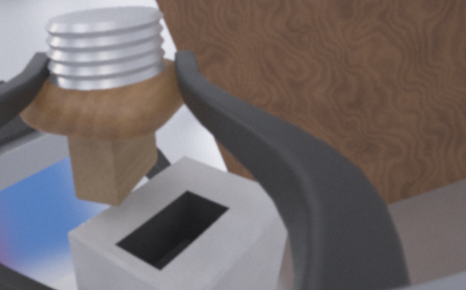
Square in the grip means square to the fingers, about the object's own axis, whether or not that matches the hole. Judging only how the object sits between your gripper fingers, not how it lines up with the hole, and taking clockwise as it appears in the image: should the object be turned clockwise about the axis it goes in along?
No
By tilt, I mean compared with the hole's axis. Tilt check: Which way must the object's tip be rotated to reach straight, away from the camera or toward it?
The tip must be rotated 7° away from the camera.
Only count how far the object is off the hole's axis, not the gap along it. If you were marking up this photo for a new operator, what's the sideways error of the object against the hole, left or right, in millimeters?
Left, 15.7 mm
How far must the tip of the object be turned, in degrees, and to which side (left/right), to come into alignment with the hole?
3 degrees, left
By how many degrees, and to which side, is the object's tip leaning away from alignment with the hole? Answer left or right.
3 degrees, right
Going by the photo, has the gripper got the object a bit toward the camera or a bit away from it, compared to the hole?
A bit away from the camera, 15.1 mm.
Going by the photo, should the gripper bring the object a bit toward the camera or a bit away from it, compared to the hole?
A bit toward the camera, 15.1 mm.
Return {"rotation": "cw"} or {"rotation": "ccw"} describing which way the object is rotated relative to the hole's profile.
{"rotation": "ccw"}
